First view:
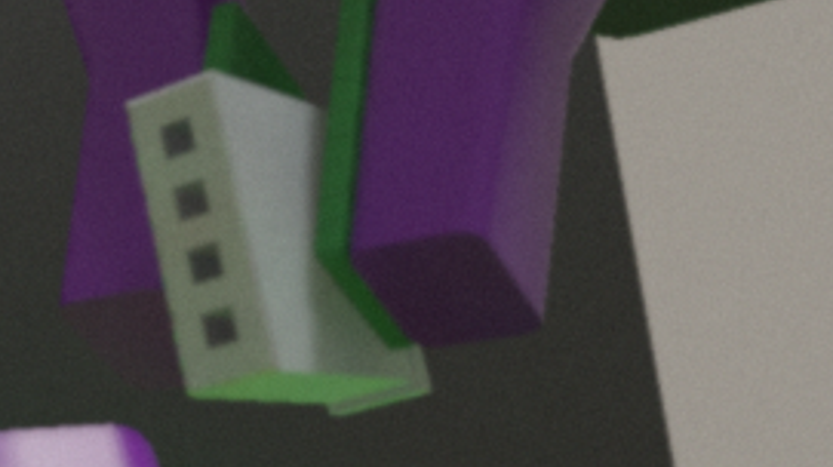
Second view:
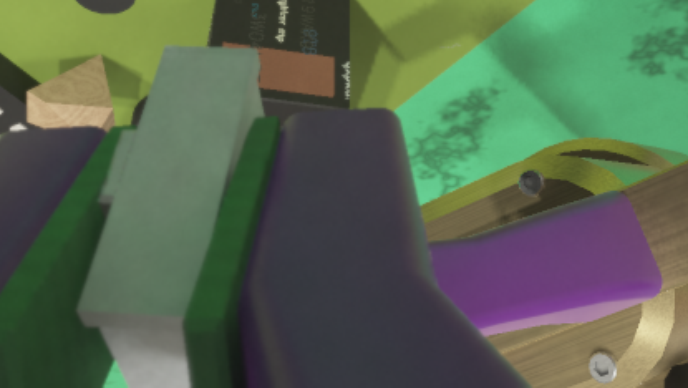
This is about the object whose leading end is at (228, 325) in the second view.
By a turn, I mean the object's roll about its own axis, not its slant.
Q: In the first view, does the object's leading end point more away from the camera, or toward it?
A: Toward
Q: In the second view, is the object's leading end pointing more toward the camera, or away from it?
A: Away
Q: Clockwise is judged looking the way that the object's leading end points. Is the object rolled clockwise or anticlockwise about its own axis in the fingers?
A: Clockwise
